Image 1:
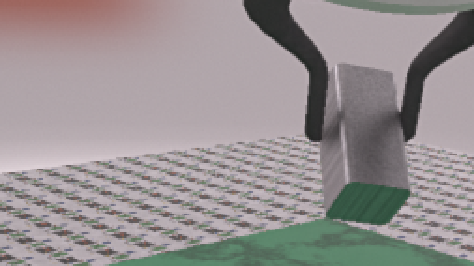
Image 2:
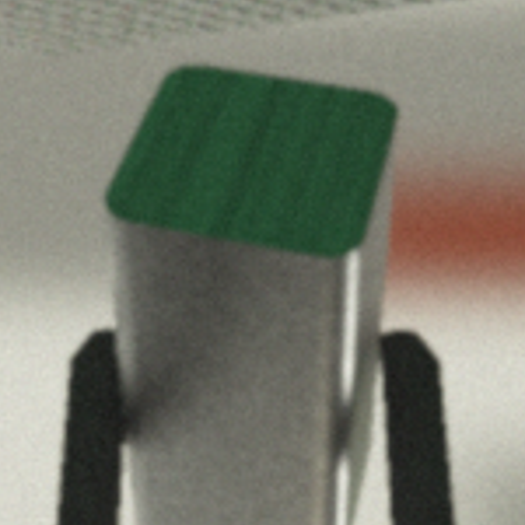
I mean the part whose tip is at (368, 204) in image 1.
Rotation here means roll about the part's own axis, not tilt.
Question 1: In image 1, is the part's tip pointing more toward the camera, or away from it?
toward
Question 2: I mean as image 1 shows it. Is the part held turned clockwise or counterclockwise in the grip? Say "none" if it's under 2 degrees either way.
clockwise
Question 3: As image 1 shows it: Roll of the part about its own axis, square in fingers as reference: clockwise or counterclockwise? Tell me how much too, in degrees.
clockwise, 14 degrees
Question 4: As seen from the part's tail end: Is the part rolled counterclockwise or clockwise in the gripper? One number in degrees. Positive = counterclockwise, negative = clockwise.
14
